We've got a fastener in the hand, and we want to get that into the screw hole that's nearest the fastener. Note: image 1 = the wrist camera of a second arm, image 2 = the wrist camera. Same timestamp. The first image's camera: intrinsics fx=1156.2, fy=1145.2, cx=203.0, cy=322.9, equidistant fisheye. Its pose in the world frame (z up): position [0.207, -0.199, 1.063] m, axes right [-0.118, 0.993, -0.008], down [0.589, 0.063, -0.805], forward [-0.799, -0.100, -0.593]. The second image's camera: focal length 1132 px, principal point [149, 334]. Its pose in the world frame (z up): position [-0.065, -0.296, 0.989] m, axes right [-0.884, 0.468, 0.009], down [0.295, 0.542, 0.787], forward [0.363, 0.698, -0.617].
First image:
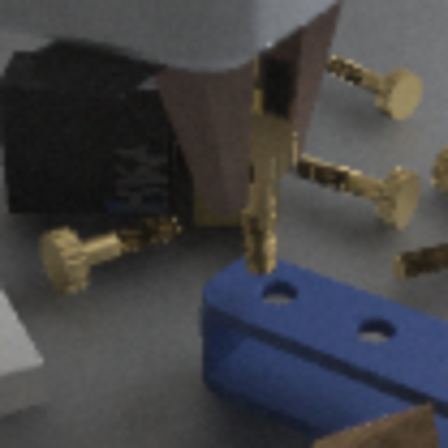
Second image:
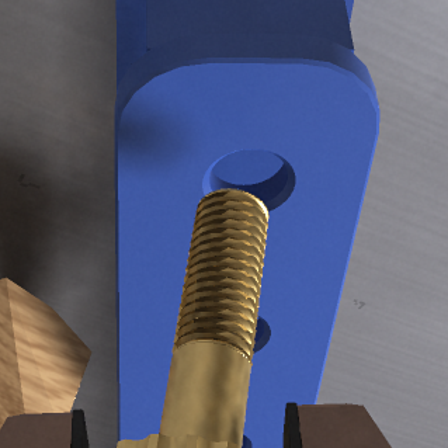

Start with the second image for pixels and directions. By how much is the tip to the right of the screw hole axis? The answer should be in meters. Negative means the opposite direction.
-0.002
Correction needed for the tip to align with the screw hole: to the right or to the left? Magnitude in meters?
0.002 m right
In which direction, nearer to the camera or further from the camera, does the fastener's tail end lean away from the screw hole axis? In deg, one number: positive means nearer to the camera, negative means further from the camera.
-1
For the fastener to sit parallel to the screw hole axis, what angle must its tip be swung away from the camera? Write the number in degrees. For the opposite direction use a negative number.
1
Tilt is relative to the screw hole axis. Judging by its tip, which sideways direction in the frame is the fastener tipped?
Right
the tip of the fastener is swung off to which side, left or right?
right
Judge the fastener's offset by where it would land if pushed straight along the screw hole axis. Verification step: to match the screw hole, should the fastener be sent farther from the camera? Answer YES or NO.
YES
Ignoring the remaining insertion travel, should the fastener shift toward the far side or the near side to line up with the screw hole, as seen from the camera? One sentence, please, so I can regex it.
It should shift toward the far side.
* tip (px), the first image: [261, 266]
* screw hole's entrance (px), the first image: [277, 292]
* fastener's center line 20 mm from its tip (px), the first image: [258, 204]
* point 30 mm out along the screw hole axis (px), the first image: [280, 189]
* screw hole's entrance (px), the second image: [248, 183]
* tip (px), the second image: [232, 212]
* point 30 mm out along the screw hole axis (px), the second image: [268, 400]
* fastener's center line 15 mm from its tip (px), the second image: [216, 323]
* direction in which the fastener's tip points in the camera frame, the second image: [0.15, -0.80, 0.58]
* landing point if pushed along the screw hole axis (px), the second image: [228, 160]
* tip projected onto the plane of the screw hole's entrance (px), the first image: [260, 292]
